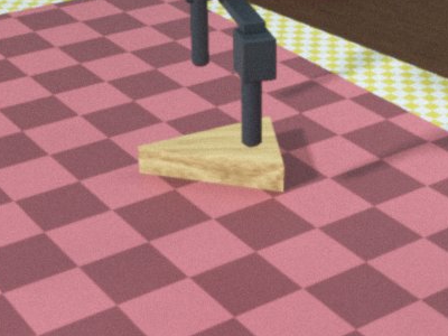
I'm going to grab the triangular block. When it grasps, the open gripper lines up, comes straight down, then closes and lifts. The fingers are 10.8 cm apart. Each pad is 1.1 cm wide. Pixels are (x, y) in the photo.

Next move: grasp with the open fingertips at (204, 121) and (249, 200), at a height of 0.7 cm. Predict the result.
It's held firmly, and lifts cleanly.
